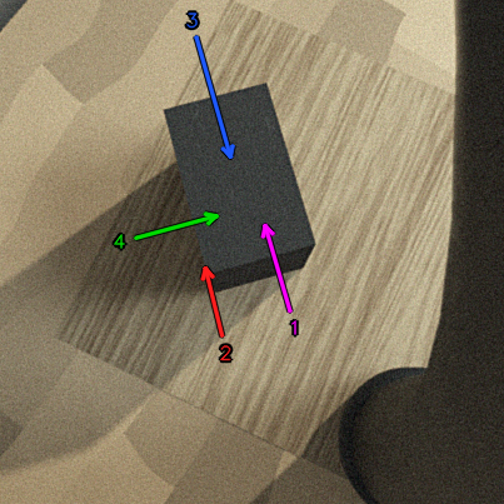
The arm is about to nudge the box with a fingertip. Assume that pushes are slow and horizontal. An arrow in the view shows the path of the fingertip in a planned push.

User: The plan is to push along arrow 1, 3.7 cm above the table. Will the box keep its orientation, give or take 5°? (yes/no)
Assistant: no

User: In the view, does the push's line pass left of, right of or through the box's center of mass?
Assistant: Right of it

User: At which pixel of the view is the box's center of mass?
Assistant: [239, 195]

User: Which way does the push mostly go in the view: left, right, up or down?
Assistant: up
